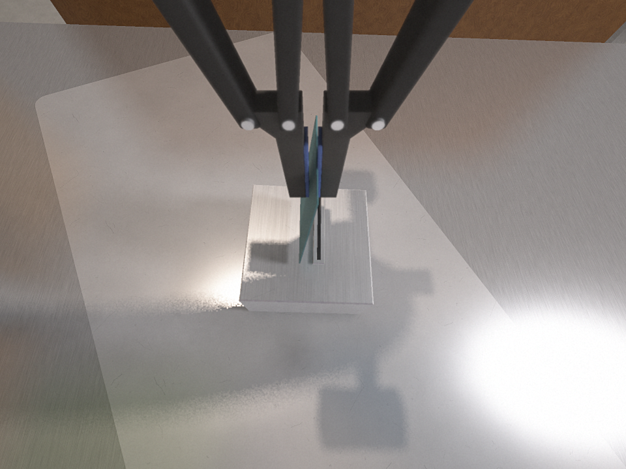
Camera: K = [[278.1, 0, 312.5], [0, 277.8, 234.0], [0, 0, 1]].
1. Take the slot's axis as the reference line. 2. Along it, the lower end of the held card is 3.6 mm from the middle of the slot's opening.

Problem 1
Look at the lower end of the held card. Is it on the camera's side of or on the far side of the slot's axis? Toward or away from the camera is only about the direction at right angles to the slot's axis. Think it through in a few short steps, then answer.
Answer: Leading end at [300, 229], slot at [319, 225]
Gap along the axis ≈ 3.6 mm
Pushed straight in, it lands at [300, 231]
Its miss has a component of 8.0 px towards the camera
Scale that way ≈ 1.16 px/mm
Offset = 8.0 / 1.16 = 6.9 mm
So: Camera's side

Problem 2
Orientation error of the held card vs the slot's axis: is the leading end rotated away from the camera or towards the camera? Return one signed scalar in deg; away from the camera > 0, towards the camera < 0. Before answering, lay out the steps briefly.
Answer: Leading end at [300, 229]
50 mm back along its center line: [308, 195]
If it were straight, that would be at [301, 195]
The difference has a component of 1.5 px away from the camera
At about 1.43 px/mm, that's 1.5 / 1.43 = 1.0 mm
Its tail end leans asin(1.0 / 50) = 1° that way, so its leading end points towards the camera
So: -1

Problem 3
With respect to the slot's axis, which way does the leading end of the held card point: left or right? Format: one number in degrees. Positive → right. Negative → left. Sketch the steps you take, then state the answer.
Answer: Leading end at [300, 229]
50 mm back along its center line: [308, 195]
If it were straight, that would be at [301, 195]
The difference has a component of 6.3 px right
At about 1.66 px/mm, that's 6.3 / 1.66 = 3.8 mm
Its tail end leans asin(3.8 / 50) = 4° that way, so its leading end points left
So: -4

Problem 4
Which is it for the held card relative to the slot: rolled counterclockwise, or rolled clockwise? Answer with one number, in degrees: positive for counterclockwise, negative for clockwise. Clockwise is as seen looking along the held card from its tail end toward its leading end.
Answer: +1
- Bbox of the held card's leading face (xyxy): [298, 200, 301, 261]
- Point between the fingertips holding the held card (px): [313, 189]
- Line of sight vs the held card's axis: 25 deg
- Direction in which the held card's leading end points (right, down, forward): [-0.14, 0.40, 0.91]
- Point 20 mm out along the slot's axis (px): [321, 214]
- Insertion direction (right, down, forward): [-0.06, 0.39, 0.92]
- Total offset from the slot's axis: 15.9 mm
